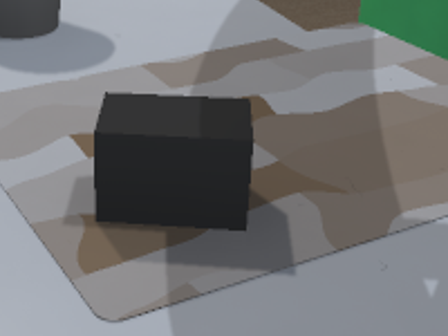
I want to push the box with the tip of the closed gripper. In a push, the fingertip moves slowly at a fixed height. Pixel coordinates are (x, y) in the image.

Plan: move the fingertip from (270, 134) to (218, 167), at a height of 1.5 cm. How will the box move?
It slides, and turns clockwise by about 25° (seen from above).

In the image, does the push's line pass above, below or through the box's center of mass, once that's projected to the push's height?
Below it

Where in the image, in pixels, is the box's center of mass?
(173, 159)

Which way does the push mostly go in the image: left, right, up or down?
left
